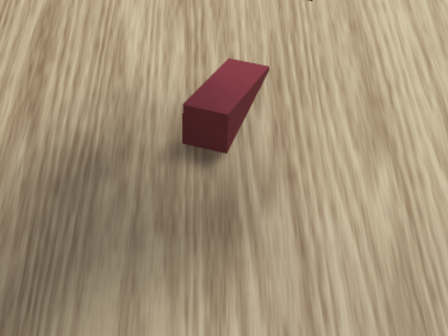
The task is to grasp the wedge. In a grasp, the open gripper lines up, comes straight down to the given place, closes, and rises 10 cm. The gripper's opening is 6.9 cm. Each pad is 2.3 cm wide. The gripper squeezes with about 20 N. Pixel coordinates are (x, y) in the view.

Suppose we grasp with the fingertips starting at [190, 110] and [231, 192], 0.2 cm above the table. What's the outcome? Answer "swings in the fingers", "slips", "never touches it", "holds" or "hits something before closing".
hits something before closing
